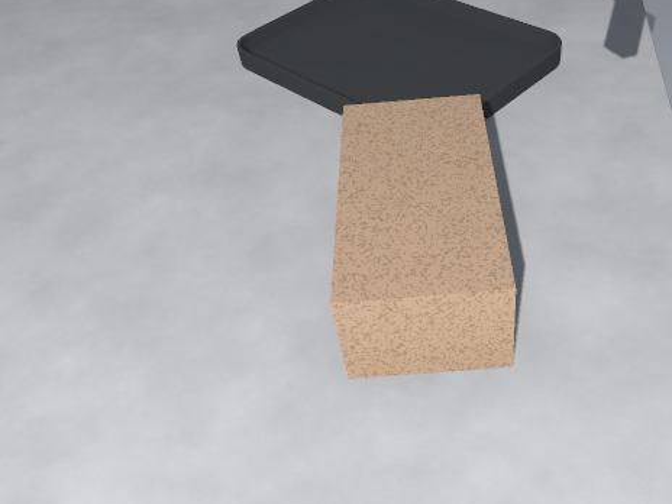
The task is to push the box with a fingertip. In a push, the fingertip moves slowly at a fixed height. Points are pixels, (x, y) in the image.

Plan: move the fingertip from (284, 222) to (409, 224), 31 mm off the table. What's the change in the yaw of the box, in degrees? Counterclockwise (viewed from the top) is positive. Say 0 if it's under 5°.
0

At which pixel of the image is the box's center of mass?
(420, 223)

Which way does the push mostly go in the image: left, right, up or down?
right
